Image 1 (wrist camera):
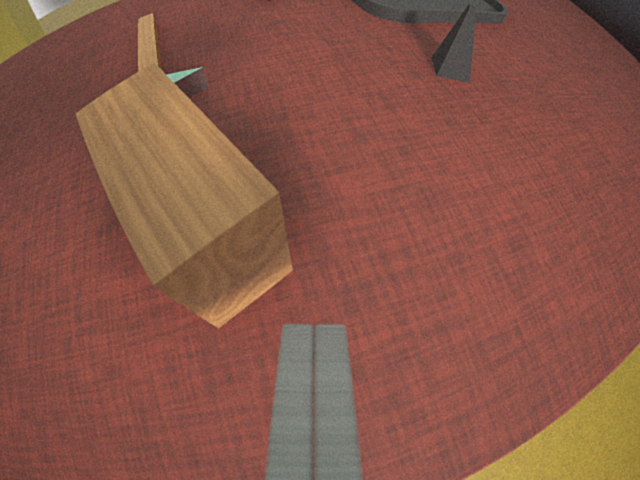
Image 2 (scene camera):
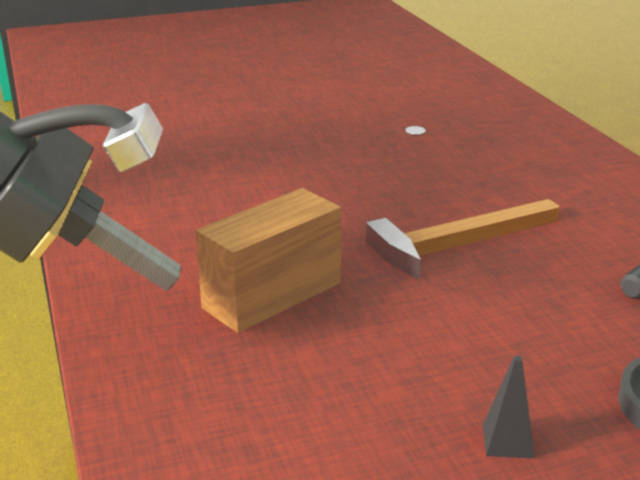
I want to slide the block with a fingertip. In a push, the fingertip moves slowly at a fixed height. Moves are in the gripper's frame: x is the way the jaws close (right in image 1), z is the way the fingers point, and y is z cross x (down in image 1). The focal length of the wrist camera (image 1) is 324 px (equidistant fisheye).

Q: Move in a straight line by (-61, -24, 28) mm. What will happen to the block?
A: It slides, and turns clockwise by about 20° (seen from above).
